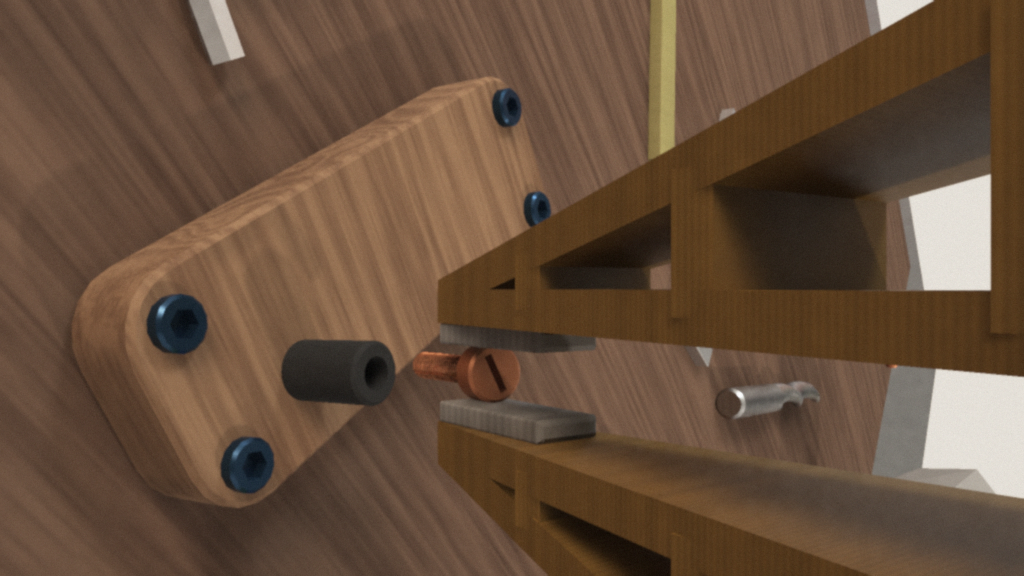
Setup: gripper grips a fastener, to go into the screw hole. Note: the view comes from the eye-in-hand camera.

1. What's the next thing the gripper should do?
Tilt the fastener's tail end 2.1° toward the top of the picture and 26.4° to the far side, pivoting on its tip. Shift the fastener 1.1 mm toward the bottom of the picture and 7.0 mm to the near side. Then slide it straight in.
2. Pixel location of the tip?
(424, 364)
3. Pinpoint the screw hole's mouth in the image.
(376, 373)
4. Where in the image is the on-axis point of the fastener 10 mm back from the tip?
(463, 369)
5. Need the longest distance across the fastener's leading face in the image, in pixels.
27 px
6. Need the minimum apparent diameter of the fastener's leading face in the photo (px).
24 px
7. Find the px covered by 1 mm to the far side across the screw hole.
6.5
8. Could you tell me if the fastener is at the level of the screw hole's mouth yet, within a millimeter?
Yes
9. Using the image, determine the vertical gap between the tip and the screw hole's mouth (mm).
0.8 mm
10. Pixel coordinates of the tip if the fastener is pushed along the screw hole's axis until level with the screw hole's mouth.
(419, 364)
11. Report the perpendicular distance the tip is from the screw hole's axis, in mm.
7.1 mm
